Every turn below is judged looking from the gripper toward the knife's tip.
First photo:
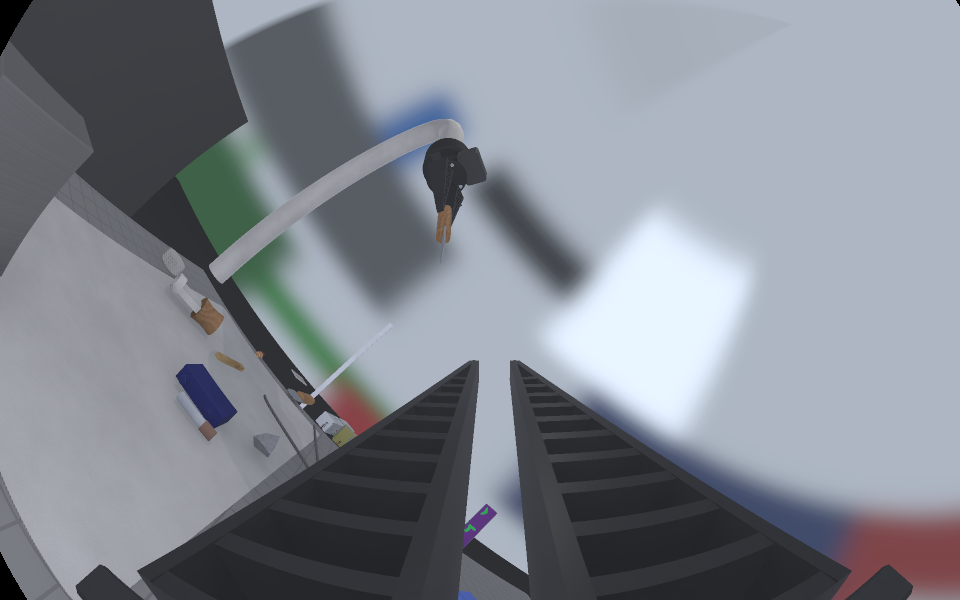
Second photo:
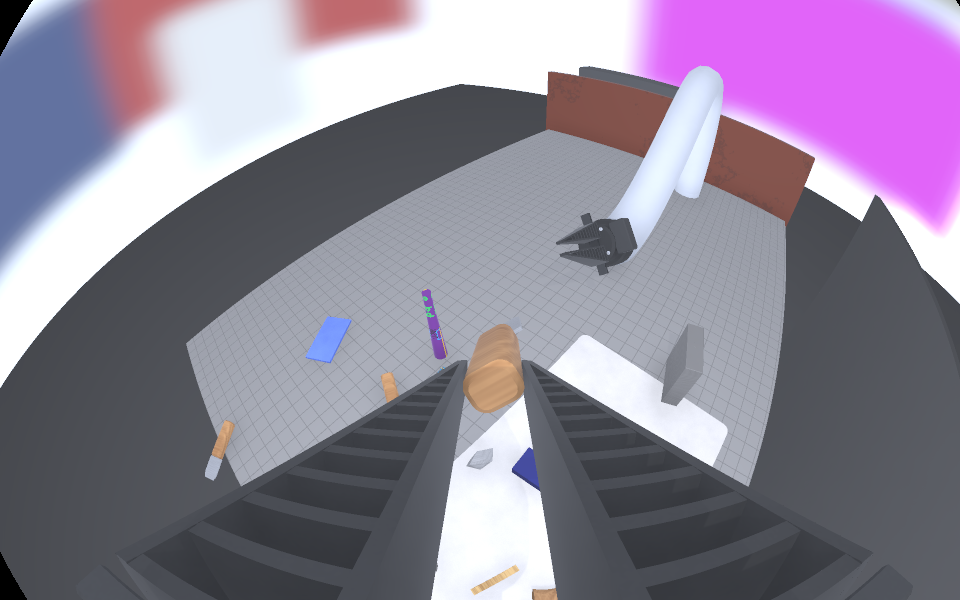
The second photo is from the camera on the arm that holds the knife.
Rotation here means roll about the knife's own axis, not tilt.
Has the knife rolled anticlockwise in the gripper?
yes
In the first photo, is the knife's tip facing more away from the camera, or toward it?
toward
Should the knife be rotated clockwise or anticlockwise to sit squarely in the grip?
clockwise
